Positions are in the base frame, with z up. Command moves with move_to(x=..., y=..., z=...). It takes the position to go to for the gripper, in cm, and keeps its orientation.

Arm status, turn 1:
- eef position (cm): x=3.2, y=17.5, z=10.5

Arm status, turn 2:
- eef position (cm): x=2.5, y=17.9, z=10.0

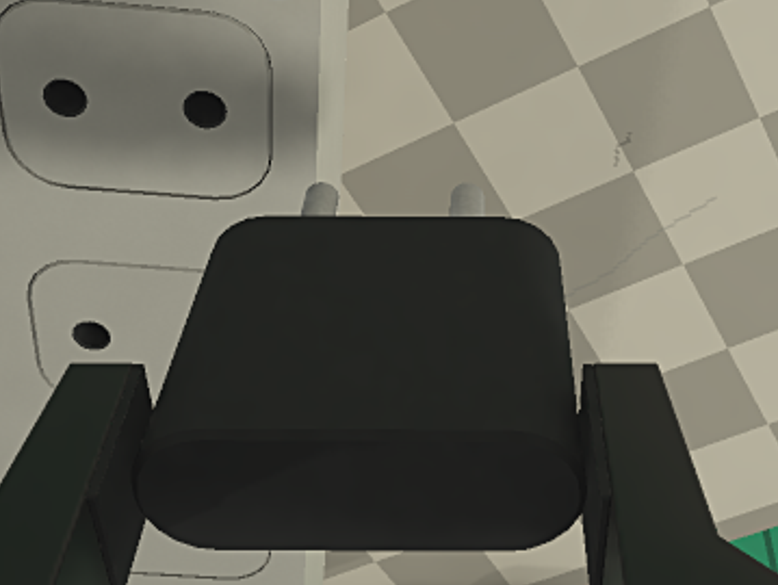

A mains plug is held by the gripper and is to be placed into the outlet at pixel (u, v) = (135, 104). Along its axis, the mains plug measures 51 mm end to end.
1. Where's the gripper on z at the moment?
10.0
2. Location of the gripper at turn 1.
x=3.2, y=17.5, z=10.5
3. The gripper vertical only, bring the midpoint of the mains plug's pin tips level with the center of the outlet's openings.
move_to(x=2.5, y=17.9, z=8.8)
